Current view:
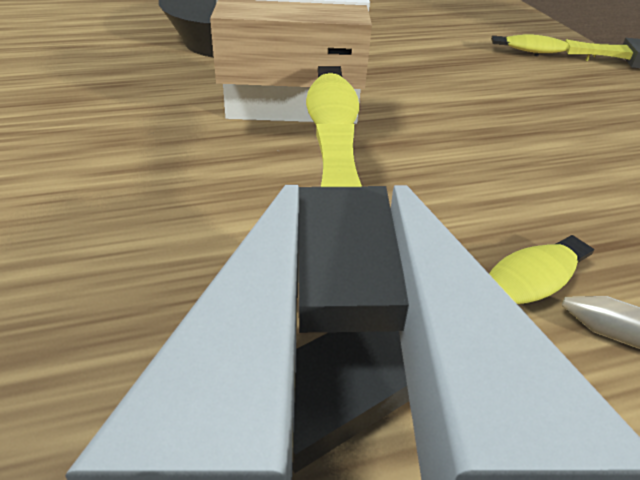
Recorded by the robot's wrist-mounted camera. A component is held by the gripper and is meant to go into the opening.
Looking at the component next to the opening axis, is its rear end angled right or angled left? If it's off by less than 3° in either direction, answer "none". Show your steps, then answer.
Tip at [329, 68]
50 mm back along its center line: [337, 156]
If it were straight, that would be at [334, 150]
The difference has a component of 2.5 px right
At about 3.97 px/mm, that's 2.5 / 3.97 = 0.6 mm
Its rear end leans asin(0.6 / 50) = 1° that way, so its tip points left
Answer: none
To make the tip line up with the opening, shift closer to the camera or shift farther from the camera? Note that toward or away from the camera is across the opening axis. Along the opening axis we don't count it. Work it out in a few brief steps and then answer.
Tip at [329, 68], opening at [339, 51]
Gap along the axis ≈ 3.3 mm
Pushed straight in, it lands at [329, 64]
Its miss has a component of 11.6 px farther from the camera
Scale that way ≈ 3.02 px/mm
Offset = 11.6 / 3.02 = 3.8 mm
Answer: closer
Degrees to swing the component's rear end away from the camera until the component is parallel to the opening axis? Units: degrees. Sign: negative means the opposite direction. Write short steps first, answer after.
If it were straight, the component would be seen about 23° from end-on
It's seen about 25° from end-on
Its rear end leans 25 - 23 = 2° farther from the camera, so its tip points closer to the camera
Answer: -2
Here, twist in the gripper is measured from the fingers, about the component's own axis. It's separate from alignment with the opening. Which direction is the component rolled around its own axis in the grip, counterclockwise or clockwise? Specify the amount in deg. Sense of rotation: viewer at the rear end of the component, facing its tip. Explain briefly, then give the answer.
Across its tip, its midline runs from [317, 68] to [340, 68]
Square in the fingers, that would run from [317, 68] to [340, 68]
So it's rolled about 0°
Answer: 0°
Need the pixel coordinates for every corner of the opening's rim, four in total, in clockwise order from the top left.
[327, 47], [352, 48], [351, 55], [327, 54]
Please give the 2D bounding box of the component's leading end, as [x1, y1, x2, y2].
[317, 65, 340, 71]
